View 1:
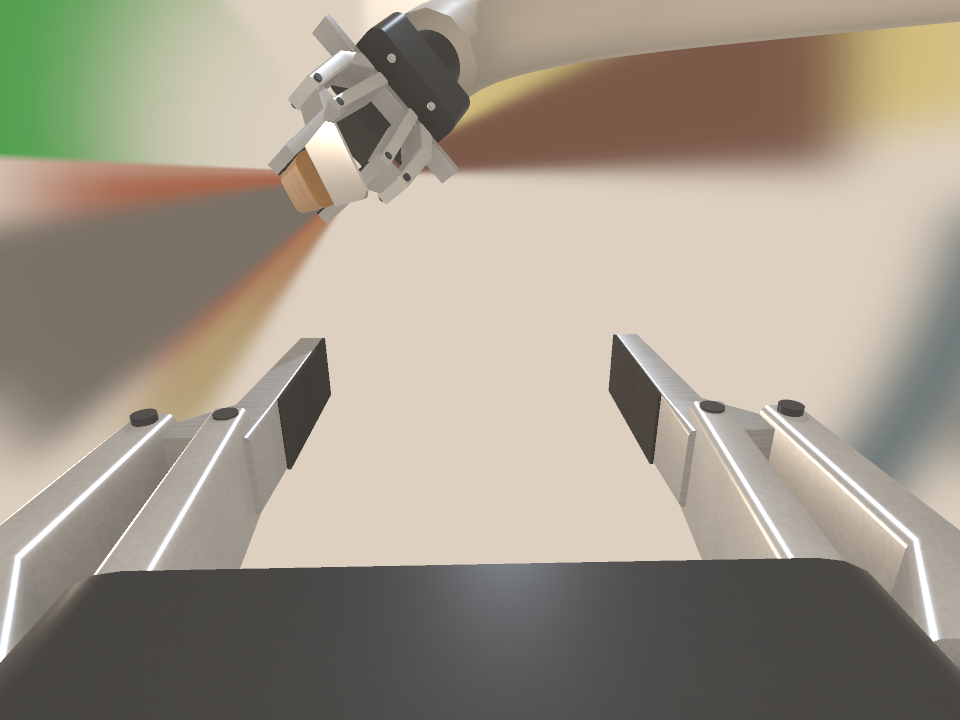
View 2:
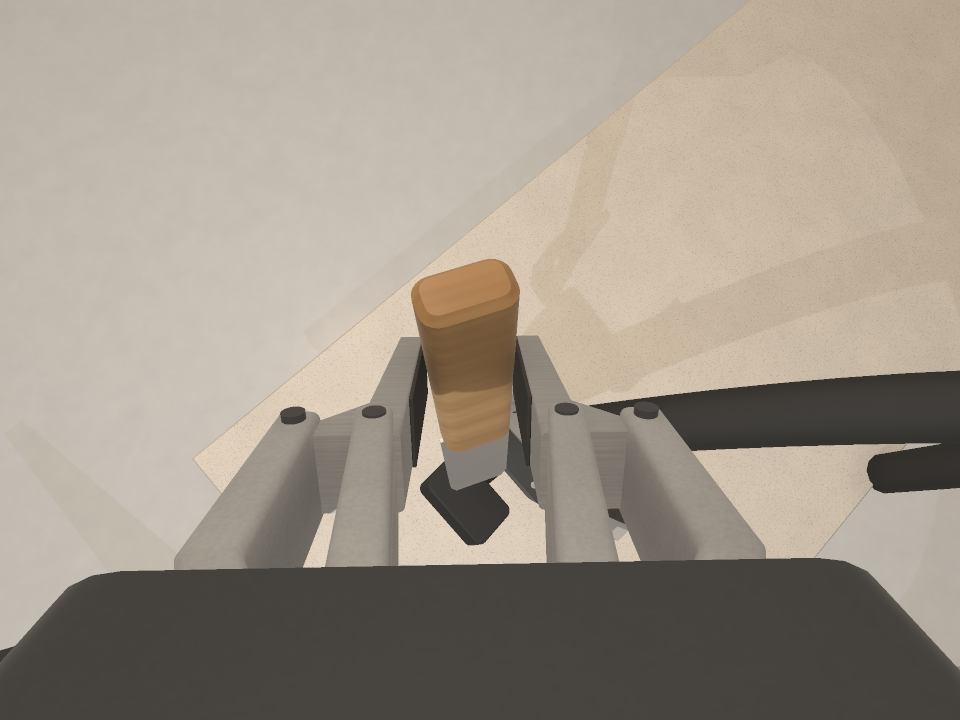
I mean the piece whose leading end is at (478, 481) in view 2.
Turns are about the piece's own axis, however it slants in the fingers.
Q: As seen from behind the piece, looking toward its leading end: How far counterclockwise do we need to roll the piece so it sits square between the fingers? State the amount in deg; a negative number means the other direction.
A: -19

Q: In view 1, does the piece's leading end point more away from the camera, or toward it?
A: Toward
